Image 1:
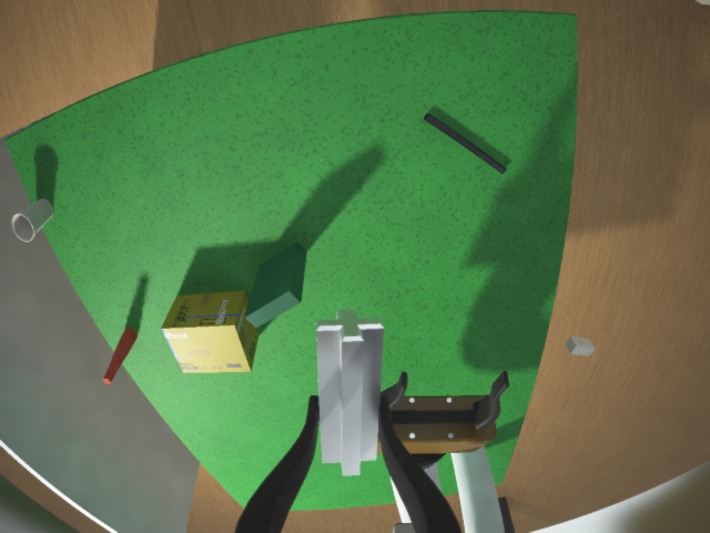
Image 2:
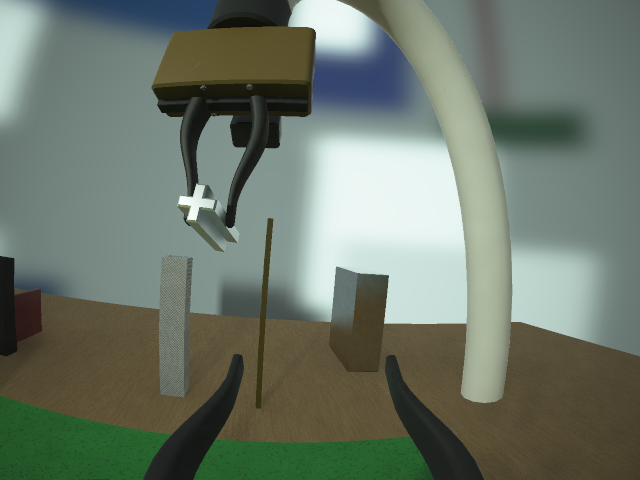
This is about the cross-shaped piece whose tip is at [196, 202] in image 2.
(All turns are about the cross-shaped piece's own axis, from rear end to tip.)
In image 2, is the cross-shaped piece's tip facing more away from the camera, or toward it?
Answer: Toward
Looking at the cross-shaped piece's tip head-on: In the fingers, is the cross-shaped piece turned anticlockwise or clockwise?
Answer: Clockwise
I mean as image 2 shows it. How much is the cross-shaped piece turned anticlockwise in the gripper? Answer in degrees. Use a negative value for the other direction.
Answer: -5.7
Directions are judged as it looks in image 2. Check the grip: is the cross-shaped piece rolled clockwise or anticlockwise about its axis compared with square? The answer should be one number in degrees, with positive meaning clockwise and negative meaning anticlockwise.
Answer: 5.7
